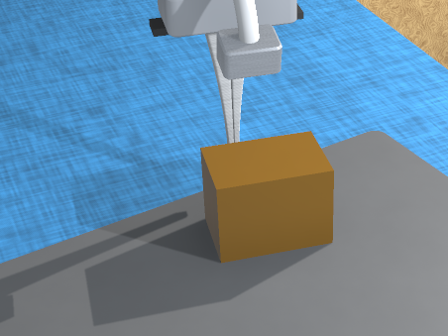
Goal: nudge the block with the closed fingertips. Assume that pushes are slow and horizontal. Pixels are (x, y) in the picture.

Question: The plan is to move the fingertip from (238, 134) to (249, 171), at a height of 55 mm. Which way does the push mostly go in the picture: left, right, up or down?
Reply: down

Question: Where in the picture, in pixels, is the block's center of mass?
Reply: (266, 195)

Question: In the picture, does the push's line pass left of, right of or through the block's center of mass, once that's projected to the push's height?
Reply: Left of it

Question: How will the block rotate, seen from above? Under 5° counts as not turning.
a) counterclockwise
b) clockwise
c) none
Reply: a
